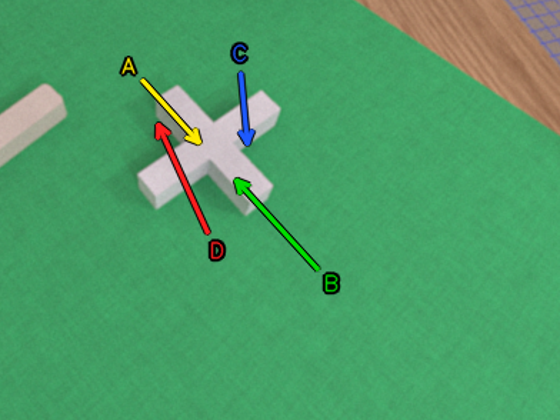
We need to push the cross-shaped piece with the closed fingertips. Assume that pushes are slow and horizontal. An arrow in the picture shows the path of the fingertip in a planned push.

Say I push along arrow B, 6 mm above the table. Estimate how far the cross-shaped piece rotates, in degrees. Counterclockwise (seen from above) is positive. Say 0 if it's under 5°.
0
